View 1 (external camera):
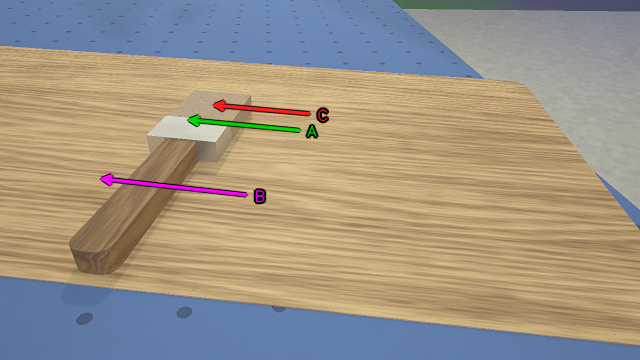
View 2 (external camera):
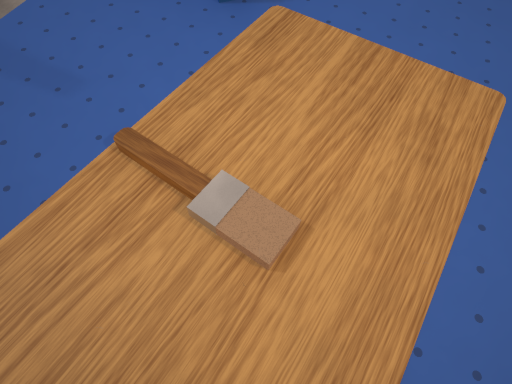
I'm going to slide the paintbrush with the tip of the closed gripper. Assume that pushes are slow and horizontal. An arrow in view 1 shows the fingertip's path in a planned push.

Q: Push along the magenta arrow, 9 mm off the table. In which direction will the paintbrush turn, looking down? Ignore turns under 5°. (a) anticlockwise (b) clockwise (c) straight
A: b
